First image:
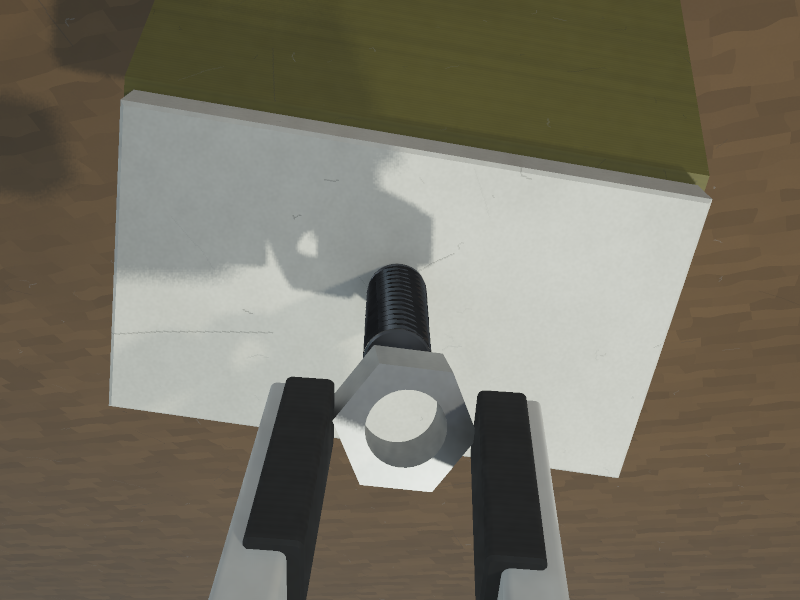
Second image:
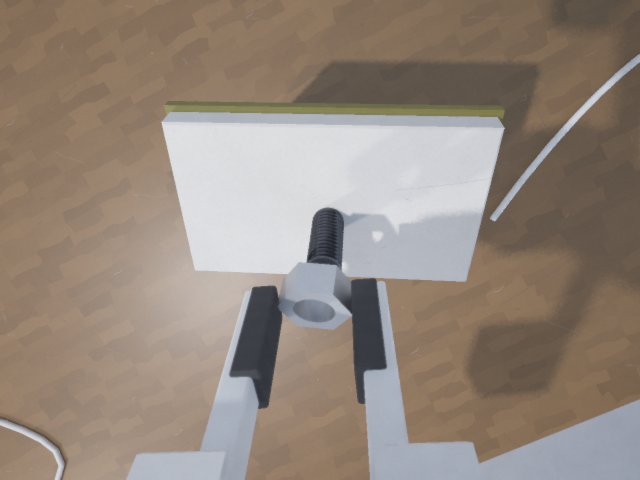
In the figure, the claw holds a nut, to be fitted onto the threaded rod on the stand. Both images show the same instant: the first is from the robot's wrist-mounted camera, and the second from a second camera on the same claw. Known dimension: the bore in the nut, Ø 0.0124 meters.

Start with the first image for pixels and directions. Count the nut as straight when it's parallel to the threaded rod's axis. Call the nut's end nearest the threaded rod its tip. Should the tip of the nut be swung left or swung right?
It should be swung right.

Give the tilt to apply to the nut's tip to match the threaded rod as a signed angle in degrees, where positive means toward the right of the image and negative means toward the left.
+6°

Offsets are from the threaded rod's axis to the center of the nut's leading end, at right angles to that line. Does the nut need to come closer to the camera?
Yes.

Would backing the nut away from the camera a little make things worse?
Yes

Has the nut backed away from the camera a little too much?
Yes

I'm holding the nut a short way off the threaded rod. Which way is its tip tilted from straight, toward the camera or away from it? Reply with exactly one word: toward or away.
away

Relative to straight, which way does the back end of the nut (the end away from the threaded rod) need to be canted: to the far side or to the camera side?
Far side

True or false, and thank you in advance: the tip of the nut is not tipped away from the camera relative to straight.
False
